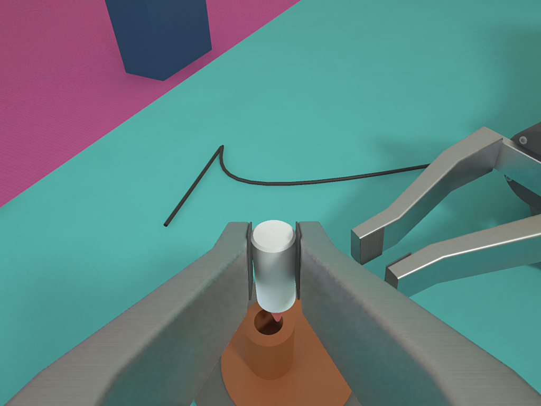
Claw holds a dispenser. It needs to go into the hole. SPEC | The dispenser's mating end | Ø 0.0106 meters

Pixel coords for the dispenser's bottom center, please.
(277, 319)
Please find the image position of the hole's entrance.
(268, 321)
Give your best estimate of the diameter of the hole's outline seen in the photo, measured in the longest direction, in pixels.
29 px
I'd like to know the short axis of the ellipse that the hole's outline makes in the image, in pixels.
26 px
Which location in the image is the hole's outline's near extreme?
(268, 335)
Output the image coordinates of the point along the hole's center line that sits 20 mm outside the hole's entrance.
(267, 296)
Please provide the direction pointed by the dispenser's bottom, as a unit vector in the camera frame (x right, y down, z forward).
[0.04, 0.76, 0.65]
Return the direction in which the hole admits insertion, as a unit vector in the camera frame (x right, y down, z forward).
[0.02, 0.73, 0.68]
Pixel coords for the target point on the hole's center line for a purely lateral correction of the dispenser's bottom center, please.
(268, 317)
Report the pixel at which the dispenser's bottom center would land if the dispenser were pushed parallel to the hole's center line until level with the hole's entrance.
(277, 323)
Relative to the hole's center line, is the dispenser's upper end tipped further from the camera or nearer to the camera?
Further
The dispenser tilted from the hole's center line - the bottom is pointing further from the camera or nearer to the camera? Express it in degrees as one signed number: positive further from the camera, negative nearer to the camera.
-3
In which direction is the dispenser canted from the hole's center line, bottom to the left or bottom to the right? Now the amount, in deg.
Right, 1°
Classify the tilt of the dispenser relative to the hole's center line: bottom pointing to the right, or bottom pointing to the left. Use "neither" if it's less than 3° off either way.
neither
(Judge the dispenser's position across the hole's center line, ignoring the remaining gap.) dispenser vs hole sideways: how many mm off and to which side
4 mm, right
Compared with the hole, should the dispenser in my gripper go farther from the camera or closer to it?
It should go farther from the camera.
